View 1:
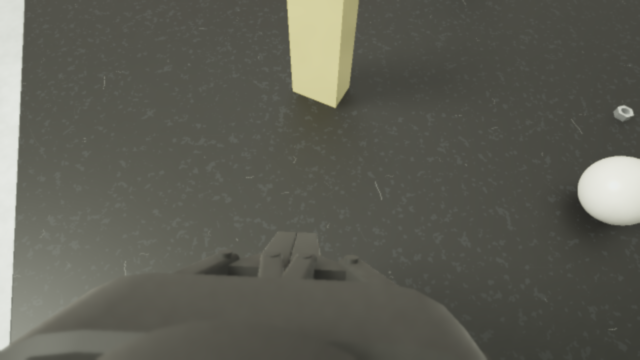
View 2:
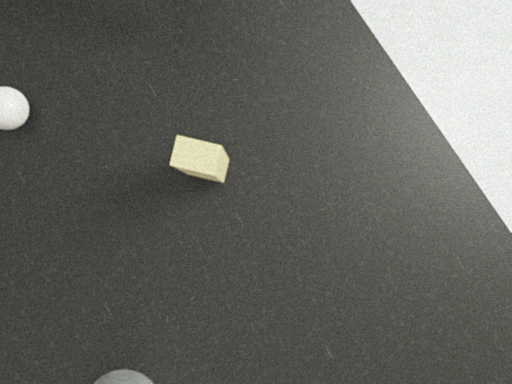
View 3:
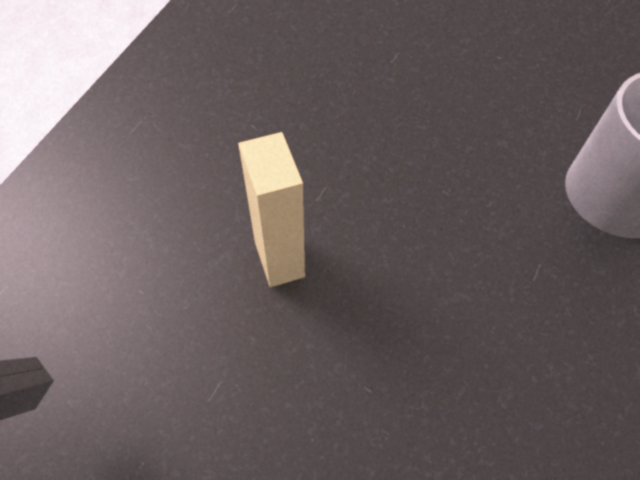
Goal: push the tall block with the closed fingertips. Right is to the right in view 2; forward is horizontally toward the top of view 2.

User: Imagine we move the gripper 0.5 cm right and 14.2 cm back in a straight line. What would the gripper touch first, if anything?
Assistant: The tall block
